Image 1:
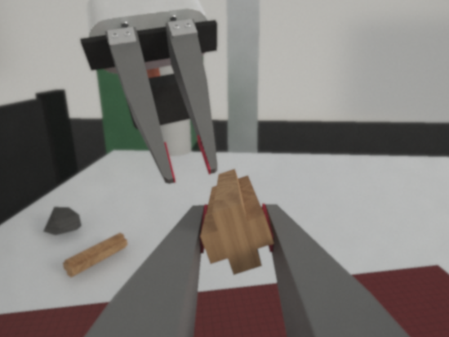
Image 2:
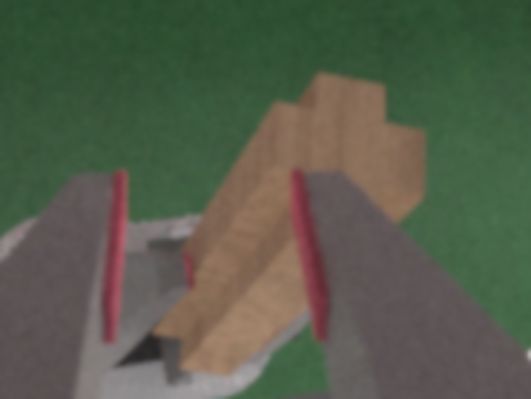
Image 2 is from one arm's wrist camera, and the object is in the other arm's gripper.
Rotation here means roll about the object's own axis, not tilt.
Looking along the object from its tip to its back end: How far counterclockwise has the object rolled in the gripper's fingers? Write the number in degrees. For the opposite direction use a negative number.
-18
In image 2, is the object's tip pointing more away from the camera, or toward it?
Toward
